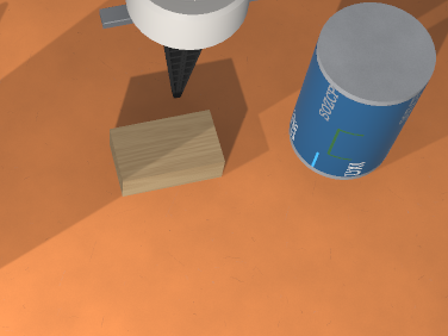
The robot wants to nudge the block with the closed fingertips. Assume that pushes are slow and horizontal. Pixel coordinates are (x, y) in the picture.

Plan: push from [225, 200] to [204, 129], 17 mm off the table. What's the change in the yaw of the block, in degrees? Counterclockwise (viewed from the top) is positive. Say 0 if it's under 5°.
36
